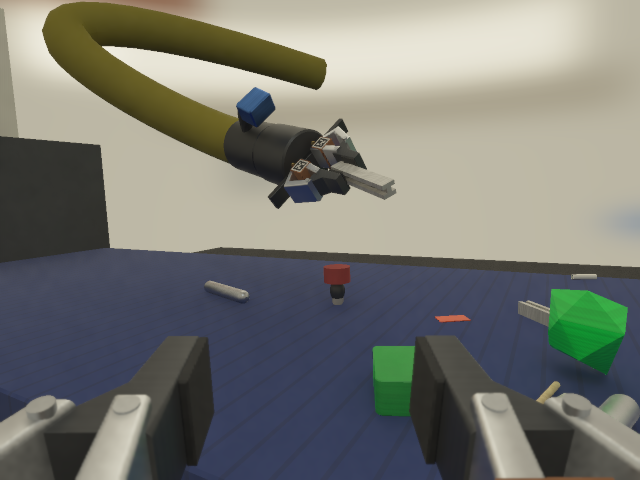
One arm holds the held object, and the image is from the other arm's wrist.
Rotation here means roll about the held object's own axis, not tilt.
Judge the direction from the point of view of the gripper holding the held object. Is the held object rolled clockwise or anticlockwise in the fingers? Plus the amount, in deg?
Anticlockwise, 18 degrees
